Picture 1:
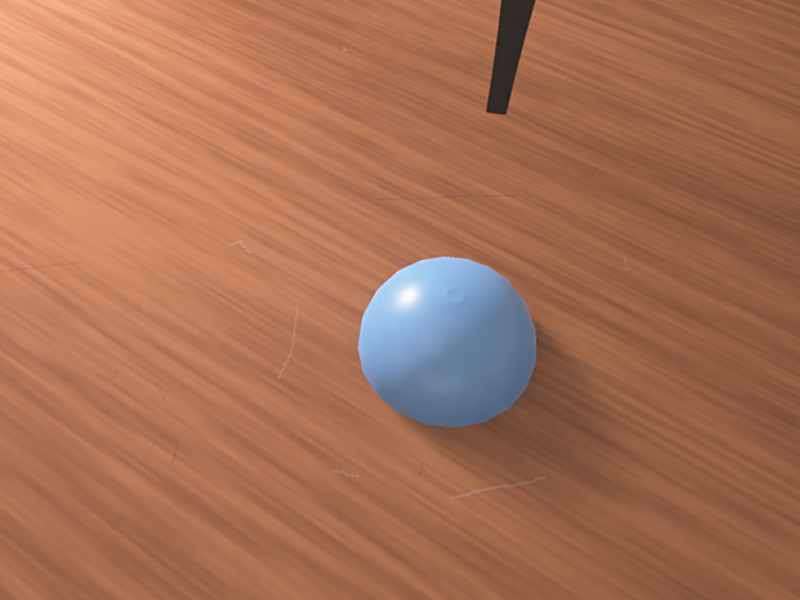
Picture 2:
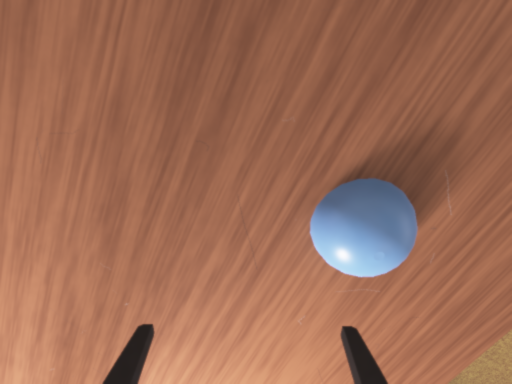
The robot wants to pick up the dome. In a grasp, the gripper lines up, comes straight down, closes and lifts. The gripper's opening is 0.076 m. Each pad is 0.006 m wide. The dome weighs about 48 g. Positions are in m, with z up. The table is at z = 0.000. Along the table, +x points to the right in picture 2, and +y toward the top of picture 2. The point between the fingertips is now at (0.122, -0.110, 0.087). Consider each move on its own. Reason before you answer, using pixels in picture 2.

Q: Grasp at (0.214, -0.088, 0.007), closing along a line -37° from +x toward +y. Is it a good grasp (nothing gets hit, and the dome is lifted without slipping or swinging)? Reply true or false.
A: Open fingertips: (355, 156) and (438, 224)
Their height above the table: 0.007 m
Way in: clear.
The fingers overlap it by 0.010 m from their tips.
They meet a corner or a slope.
That's too steep for friction to hold.
Answer: false

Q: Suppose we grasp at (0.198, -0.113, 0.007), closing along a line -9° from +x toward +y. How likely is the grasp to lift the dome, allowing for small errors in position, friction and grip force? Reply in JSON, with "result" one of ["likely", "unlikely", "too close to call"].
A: Open fingertips: (310, 219) and (423, 234)
Their height above the table: 0.007 m
Way in: clear.
The fingers overlap it by 0.026 m from their tips.
Width at the pads: 0.065 m
Once gripped, the pads press on it about 15° from head-on.
Weight: about 48 g
Center of mass: (366, 235), 0.003 m horizontally from the middle of where it's gripped
The pads can hold that.
Answer: {"result": "likely"}

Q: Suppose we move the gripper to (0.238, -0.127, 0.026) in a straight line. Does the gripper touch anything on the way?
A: Path of the gripper's tip: (248, 329) to (438, 262)
Height above the table: 0.087 m to 0.026 m
After 0.118 m, a finger hits the dome at (362, 263).
Answer: Yes.
